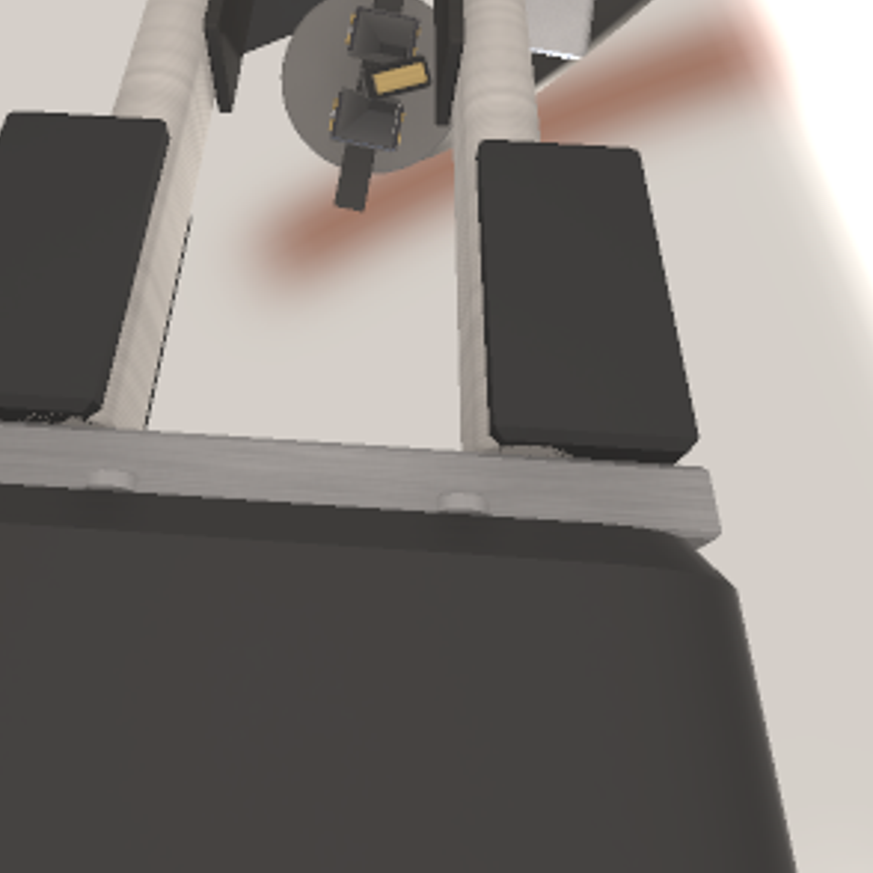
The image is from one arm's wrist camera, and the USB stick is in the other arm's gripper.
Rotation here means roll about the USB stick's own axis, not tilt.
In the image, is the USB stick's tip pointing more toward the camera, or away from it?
Toward

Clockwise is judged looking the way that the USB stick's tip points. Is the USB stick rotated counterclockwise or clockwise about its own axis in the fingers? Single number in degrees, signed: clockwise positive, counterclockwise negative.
25
